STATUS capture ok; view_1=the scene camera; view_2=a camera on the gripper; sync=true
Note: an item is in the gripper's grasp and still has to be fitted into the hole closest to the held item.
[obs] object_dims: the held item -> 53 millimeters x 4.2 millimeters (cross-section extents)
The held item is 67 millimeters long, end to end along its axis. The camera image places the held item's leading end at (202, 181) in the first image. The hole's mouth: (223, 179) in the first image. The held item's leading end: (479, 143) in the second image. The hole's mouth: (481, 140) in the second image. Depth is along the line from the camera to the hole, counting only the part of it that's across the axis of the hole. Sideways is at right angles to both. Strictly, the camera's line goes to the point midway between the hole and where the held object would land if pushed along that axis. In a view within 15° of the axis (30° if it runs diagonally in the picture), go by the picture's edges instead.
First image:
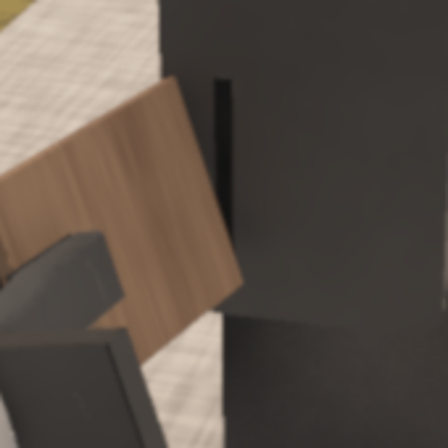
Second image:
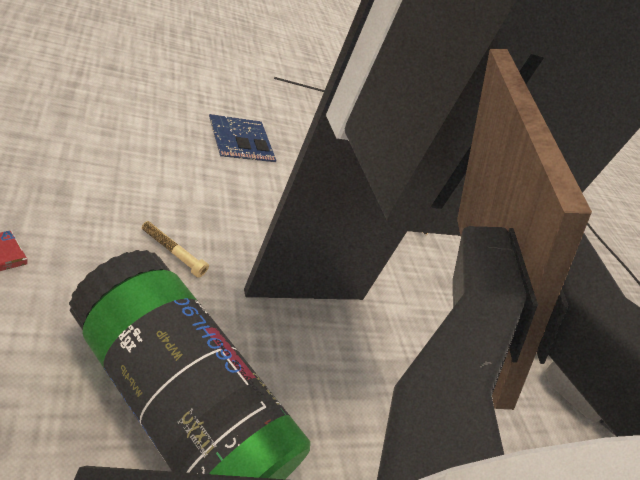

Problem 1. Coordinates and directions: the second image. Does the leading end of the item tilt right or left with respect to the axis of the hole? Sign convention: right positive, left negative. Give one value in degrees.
10

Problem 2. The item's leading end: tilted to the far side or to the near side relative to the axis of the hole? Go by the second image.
Far side

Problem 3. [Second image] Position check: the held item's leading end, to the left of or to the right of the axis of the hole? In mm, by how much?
Left, 1.0 mm

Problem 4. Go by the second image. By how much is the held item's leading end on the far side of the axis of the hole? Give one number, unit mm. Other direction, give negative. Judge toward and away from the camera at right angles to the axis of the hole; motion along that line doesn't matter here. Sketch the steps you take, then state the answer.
The second image: leading end at (479, 143), hole at (481, 140)
The first image: leading end at (202, 181), hole at (223, 179)
Let g be the gap along the axis, d the offset away from the second image's camera, and s the offset to the right in the second image
s ≈ -1.0 mm
In the second image it looks 0.5 mm out along the axis: 0.75 g + 0.67 d = 0.5
In the first image it looks -4.3 mm across the axis (right is positive): 0.99 d + 0.12 s = -4.3
Solving: g = 4.4 mm, d = -4.2 mm
Final answer: -4.2

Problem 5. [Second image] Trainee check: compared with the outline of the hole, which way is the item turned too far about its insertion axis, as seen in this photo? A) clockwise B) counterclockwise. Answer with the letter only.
B

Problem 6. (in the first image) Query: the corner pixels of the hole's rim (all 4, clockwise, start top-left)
(213, 77), (232, 79), (234, 276), (215, 274)

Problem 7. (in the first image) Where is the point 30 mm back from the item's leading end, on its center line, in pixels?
(126, 235)

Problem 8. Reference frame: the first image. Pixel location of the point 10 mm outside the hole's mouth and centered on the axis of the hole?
(214, 199)

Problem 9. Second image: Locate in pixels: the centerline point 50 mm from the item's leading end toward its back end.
(516, 266)

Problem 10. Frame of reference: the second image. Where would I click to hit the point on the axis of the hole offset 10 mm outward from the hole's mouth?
(497, 162)

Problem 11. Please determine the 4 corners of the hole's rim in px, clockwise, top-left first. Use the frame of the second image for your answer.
(531, 53), (544, 57), (441, 208), (430, 207)

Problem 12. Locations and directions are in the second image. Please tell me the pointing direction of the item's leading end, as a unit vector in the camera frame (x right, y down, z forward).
[0.08, -0.64, 0.76]

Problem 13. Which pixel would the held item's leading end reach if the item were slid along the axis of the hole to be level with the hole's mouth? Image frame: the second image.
(472, 134)

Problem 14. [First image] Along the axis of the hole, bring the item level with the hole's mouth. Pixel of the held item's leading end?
(207, 173)
